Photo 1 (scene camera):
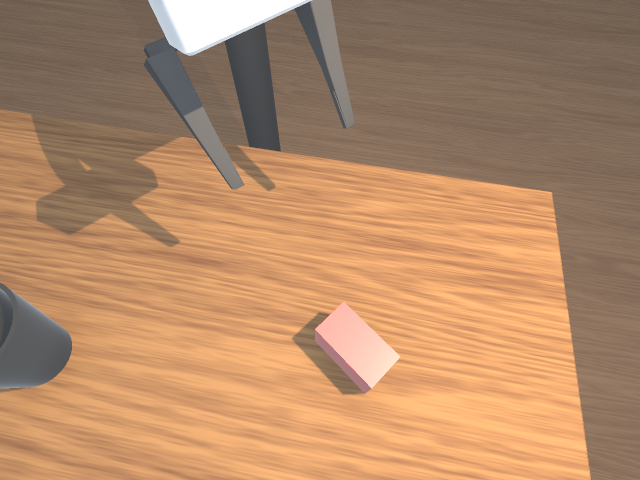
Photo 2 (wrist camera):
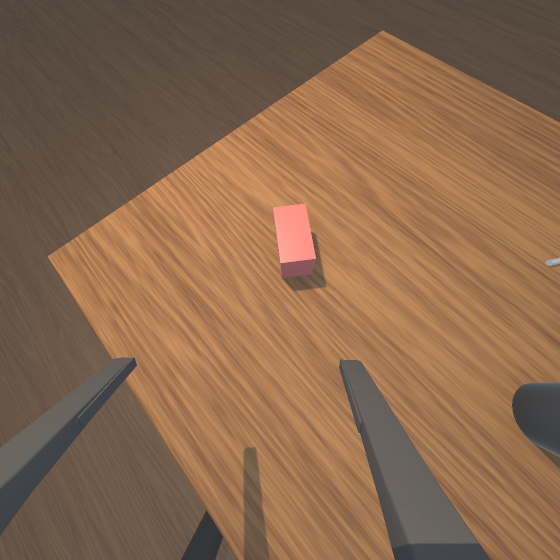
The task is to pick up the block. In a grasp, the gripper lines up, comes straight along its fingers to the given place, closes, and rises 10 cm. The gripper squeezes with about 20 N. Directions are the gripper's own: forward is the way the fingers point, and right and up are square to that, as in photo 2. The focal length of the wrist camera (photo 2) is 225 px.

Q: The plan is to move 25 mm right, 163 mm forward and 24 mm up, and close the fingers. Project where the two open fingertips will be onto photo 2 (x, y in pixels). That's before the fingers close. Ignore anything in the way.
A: (254, 229) and (331, 229)

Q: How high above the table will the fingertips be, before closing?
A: 13 mm

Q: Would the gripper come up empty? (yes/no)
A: no

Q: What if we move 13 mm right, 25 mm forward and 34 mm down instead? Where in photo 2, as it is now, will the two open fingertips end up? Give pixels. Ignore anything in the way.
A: (202, 378) and (347, 380)

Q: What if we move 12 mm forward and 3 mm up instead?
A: (151, 336) and (333, 337)
